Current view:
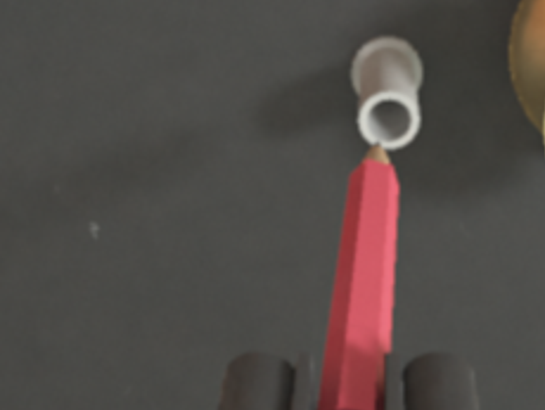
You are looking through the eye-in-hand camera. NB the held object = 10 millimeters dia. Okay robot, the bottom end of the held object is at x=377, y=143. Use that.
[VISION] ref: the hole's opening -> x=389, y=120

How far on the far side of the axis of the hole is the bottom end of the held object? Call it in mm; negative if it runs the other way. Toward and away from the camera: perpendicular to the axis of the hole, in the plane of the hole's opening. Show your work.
Leading end at x=377, y=143, hole at x=389, y=120
Gap along the axis ≈ 11.5 mm
Pushed straight in, it lands at x=377, y=120
Its miss has a component of 1.0 px toward the camera
Scale that way ≈ 4.12 px/mm
Offset = 1.0 / 4.12 = 0.2 mm
Final answer: -0.2
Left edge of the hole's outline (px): x=366, y=121
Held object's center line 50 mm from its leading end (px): x=365, y=268
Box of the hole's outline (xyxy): [366, 98, 411, 141]
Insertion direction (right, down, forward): [0.00, -0.67, 0.75]
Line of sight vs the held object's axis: 25°
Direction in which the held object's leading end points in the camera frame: [0.06, -0.66, 0.75]
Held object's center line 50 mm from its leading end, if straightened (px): x=381, y=271
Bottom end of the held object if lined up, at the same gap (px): x=390, y=143
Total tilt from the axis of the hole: 3°
